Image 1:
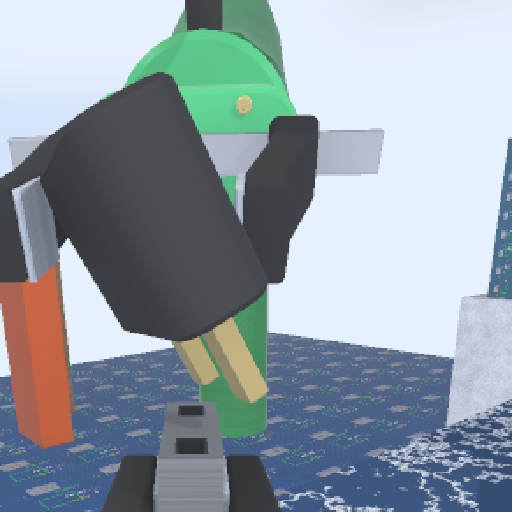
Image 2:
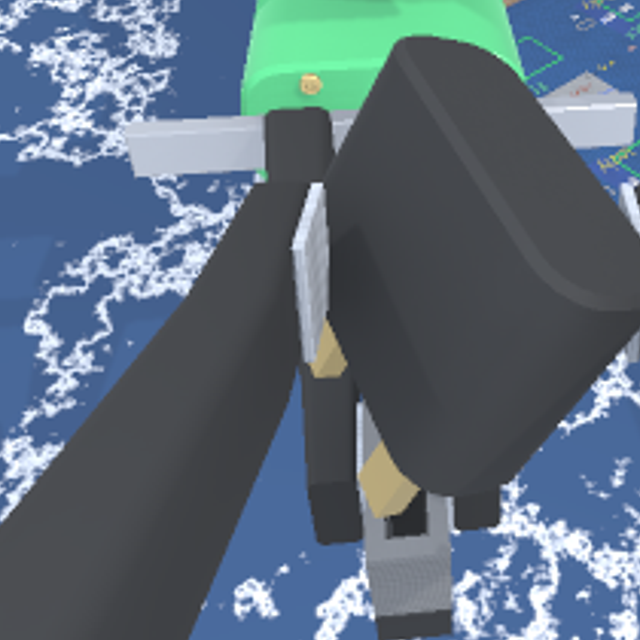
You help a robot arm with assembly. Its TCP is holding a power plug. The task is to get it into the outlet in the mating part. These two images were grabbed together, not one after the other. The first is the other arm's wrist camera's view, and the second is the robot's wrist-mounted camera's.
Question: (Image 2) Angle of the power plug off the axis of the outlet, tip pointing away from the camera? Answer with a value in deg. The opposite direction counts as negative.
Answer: -4

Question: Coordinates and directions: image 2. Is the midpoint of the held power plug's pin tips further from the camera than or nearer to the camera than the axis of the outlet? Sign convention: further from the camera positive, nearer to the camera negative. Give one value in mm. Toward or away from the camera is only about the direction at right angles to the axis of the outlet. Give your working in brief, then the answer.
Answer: Image 2: tip at (346, 425), outlet at (401, 436)
Image 1: tip at (228, 387), outlet at (191, 426)
Let g be the gap along the axis, d the offset away from image 2's camera, and s the offset to the right in image 2
s ≈ -7.4 mm
In image 2 it looks 2.3 mm out along the axis: 0.52 g + 0.85 d + 0.04 s = 2.3
In image 1 it looks 7.7 mm out along the axis: 0.95 g - 0.31 d - 0.03 s = 7.7
Solving: g = 7.4 mm, d = -1.5 mm
=> -1.5

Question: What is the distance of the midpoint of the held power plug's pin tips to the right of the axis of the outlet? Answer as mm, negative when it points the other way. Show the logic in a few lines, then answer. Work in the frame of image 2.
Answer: Tip at (346, 425), outlet at (401, 436)
Gap along the axis ≈ 7.4 mm
Pushed straight in, it lands at (351, 453)
Its miss has a component of 52.5 px to the left
Scale that way ≈ 7.08 px/mm
Offset = 52.5 / 7.08 = 7.4 mm
=> -7.4

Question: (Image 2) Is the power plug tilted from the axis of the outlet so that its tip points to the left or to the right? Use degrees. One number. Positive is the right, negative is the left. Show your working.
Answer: Tip at (346, 425)
50 mm back along its center line: (526, 153)
If it were straight, that would be at (302, 154)
The difference has a component of 226.9 px to the right
At about 9.5 px/mm, that's 226.9 / 9.5 = 23.9 mm
Its rear end leans asin(23.9 / 50) = 29° that way, so its tip points to the left
=> -29

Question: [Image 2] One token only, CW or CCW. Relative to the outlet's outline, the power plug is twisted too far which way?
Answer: CCW

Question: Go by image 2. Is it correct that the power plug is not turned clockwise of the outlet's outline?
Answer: Yes

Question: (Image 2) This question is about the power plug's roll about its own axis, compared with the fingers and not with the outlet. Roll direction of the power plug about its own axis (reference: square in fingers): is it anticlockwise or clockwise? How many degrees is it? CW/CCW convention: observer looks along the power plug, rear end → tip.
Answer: anticlockwise, 30°
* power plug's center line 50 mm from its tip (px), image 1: (92, 136)
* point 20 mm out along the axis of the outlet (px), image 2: (394, 353)
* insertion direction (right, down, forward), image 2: [-0.01, 0.73, 0.68]
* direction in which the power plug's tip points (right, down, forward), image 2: [-0.47, 0.73, 0.49]
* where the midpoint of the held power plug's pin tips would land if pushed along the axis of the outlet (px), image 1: (227, 423)

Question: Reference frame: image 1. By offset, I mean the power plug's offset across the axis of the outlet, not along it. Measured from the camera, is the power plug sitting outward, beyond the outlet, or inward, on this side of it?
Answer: Outward

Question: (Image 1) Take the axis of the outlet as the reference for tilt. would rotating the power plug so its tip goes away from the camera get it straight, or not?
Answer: no

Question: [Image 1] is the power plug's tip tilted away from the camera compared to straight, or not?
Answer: yes
